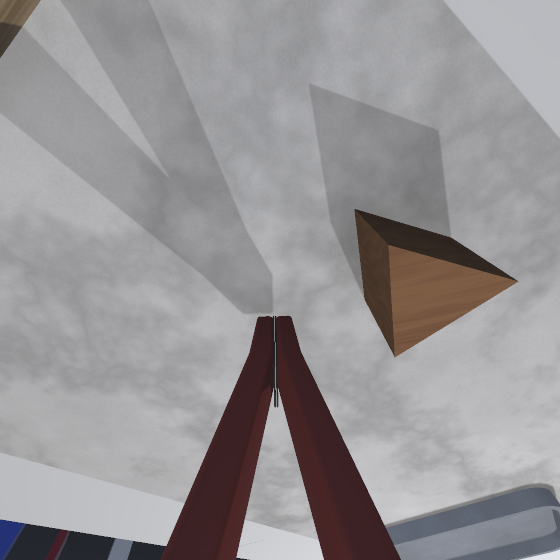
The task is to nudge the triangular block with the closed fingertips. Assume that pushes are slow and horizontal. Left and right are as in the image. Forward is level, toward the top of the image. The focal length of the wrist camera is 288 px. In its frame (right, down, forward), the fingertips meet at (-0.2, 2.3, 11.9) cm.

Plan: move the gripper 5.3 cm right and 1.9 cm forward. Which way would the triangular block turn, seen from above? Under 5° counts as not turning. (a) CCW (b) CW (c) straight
a

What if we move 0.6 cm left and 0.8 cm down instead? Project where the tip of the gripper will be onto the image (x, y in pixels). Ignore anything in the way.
(260, 324)

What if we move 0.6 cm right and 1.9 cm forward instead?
(289, 296)

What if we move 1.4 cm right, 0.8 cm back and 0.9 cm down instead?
(305, 336)
